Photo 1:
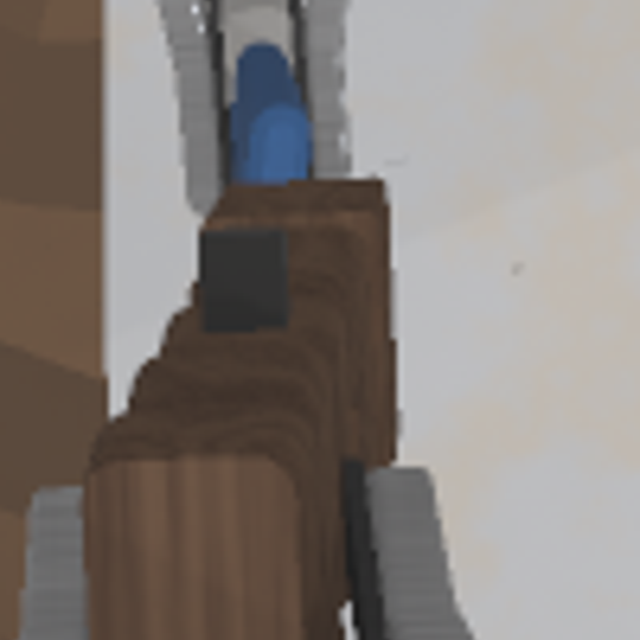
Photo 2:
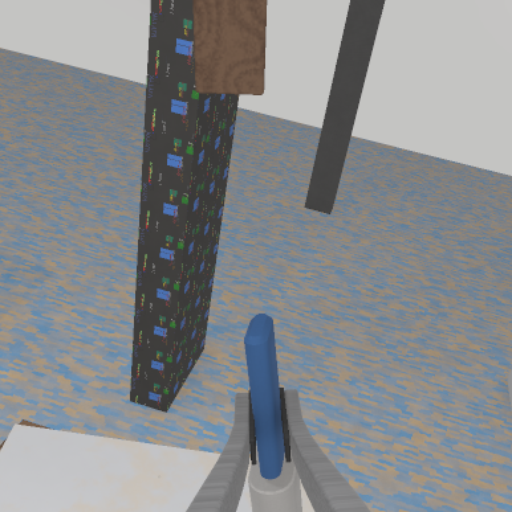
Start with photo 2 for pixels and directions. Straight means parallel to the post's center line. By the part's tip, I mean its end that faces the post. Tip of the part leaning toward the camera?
No

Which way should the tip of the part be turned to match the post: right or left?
Right

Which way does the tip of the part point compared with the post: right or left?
Left

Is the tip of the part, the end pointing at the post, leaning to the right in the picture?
No
